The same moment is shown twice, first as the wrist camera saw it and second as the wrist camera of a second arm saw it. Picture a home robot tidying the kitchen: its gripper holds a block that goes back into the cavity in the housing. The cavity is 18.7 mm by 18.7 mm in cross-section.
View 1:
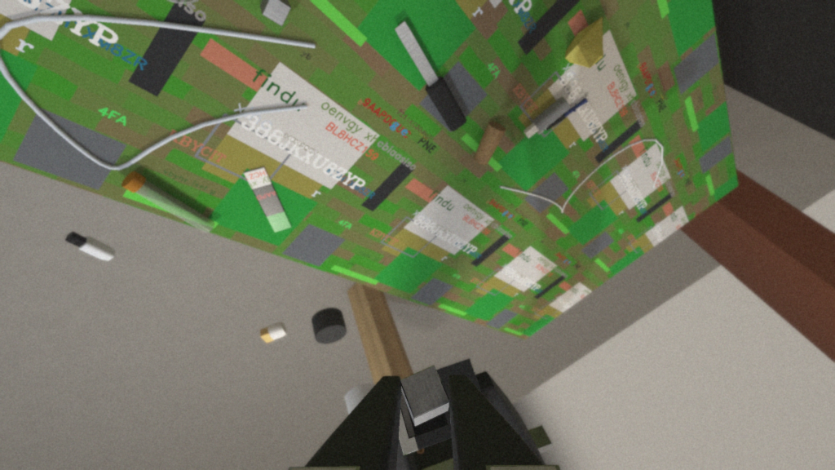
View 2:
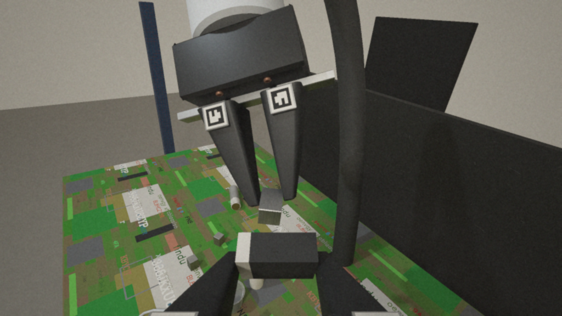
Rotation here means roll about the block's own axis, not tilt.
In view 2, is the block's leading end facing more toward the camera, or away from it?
toward
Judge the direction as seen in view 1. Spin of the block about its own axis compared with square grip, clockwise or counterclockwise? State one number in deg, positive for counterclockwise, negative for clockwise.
22.8
